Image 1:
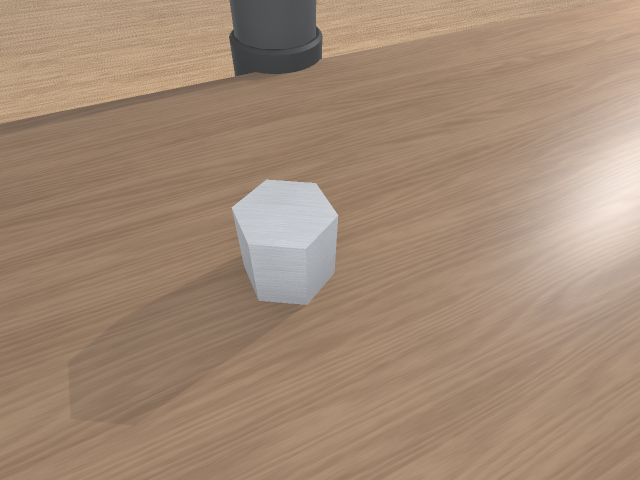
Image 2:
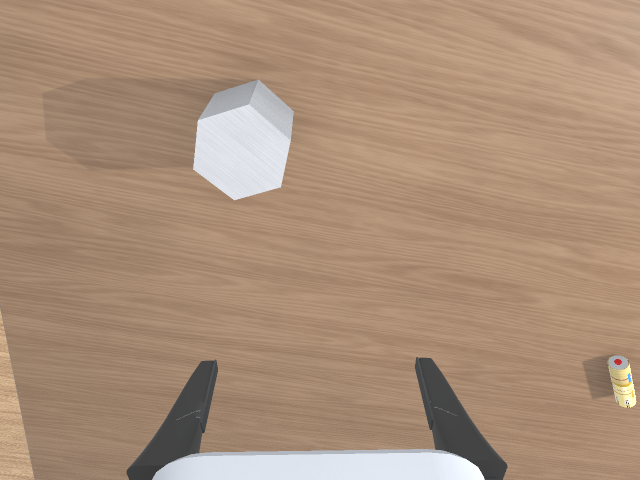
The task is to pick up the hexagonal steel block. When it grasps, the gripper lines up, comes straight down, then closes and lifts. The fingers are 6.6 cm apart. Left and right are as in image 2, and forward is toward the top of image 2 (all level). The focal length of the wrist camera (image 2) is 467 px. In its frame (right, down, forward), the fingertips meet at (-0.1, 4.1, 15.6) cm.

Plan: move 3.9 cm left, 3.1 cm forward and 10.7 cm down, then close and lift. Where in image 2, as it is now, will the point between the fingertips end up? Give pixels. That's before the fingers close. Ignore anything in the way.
(234, 152)

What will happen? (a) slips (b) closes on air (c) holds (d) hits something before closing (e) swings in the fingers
c
